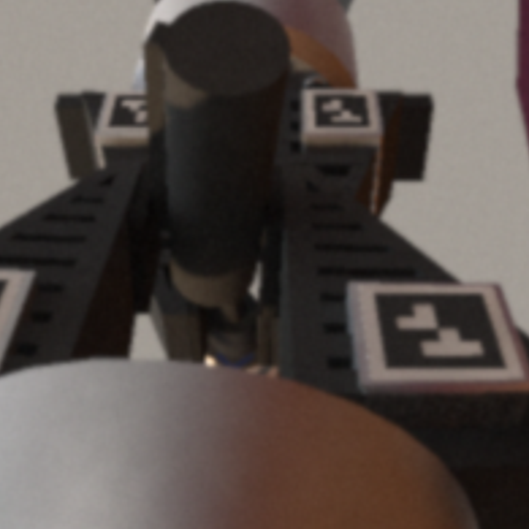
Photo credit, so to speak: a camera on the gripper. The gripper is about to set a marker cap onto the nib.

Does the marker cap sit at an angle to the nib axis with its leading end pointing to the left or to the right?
Left
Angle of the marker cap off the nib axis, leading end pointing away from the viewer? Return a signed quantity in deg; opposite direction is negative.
-4.2
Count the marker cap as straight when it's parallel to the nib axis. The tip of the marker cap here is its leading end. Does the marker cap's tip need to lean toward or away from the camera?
It needs to lean away from the camera.
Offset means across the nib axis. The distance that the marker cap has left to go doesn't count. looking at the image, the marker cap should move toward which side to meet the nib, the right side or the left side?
the right side
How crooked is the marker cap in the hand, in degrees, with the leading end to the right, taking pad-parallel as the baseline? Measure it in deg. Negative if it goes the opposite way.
-3.0
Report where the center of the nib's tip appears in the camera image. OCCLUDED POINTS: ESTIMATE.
[228, 291]
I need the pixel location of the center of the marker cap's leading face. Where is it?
[214, 268]
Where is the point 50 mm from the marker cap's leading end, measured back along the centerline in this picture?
[224, 83]
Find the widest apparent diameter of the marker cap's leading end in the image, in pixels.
86 px
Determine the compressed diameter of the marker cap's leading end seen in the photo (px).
76 px
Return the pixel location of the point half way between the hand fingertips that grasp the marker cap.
[212, 207]
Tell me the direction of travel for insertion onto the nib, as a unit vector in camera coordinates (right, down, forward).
[0.03, 0.46, 0.89]
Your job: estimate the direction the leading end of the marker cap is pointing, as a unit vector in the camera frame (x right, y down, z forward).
[-0.07, 0.54, 0.84]
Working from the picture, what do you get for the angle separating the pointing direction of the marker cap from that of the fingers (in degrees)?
62.1°
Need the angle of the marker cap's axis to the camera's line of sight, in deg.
26.4°
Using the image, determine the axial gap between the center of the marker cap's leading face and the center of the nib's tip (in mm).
12 mm
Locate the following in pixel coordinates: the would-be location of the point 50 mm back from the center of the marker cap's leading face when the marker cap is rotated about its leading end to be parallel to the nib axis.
[181, 115]
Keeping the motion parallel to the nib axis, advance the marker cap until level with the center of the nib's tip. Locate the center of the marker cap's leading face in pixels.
[219, 290]
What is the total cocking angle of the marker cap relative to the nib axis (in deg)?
7.9°
